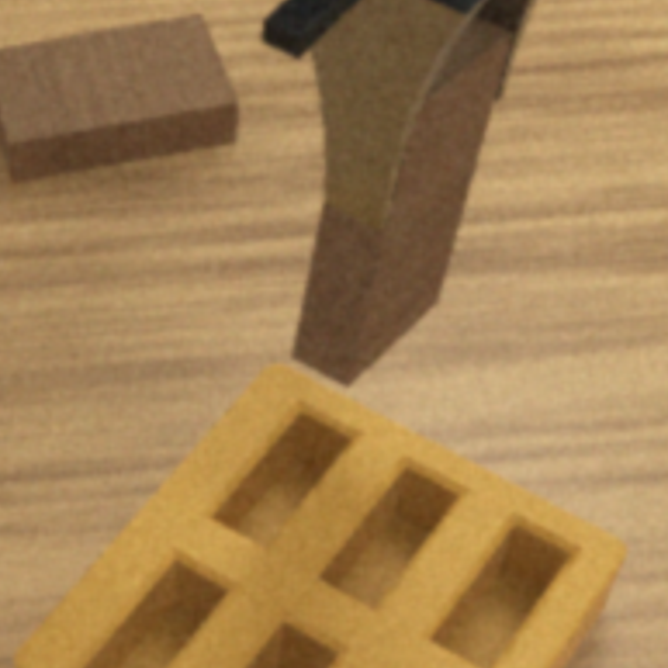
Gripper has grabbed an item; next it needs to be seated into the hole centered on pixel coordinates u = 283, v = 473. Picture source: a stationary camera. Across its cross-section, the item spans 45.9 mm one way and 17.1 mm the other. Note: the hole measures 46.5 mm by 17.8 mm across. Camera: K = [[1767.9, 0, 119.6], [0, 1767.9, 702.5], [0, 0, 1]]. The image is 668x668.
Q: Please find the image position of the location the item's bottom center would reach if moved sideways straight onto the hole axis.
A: [297, 362]

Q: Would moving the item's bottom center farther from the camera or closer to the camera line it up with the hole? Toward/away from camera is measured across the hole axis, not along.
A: closer

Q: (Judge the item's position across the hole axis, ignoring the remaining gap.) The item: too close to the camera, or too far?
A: Too far

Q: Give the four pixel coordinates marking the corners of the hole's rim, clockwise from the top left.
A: [301, 406], [354, 434], [264, 544], [210, 514]

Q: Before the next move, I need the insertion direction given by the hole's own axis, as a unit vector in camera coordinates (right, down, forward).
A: [0.00, 0.51, 0.86]

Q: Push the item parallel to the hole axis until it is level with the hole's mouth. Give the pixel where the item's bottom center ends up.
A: [346, 444]

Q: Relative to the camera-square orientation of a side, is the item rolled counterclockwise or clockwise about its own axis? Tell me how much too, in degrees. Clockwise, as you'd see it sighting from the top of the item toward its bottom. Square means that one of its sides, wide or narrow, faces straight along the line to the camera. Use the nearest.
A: 22.4° clockwise

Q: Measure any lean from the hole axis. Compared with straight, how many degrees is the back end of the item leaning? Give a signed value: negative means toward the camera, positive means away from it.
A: +9.6°

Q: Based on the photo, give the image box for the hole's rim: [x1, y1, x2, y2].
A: [210, 406, 354, 544]

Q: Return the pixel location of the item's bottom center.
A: [365, 331]

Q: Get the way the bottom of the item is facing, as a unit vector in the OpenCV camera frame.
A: [-0.09, 0.64, 0.77]

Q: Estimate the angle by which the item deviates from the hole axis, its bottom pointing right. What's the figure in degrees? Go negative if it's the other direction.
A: -3.8

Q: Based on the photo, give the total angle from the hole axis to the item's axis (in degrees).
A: 10.4
